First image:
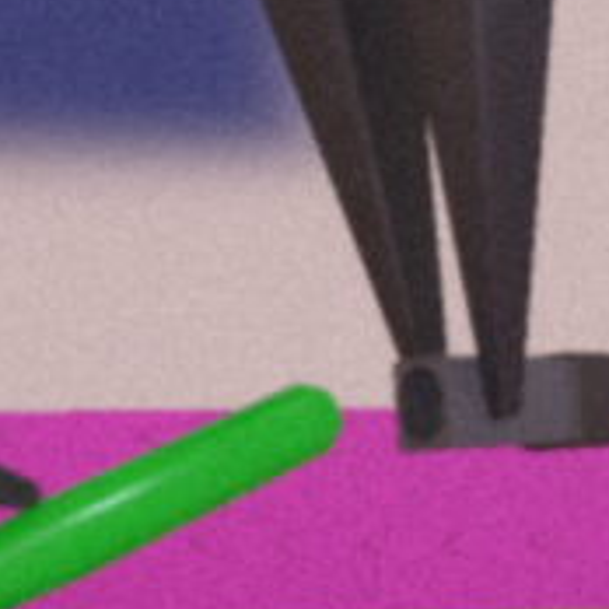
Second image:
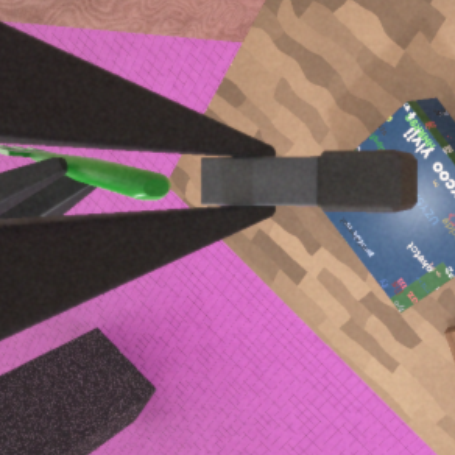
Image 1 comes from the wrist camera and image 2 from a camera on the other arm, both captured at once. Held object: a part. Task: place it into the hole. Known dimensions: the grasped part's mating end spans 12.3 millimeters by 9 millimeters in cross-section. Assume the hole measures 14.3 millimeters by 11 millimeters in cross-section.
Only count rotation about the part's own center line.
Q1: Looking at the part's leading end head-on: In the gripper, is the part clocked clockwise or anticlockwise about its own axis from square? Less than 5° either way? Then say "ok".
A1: ok

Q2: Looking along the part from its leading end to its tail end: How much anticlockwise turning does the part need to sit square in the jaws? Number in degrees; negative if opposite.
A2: -3
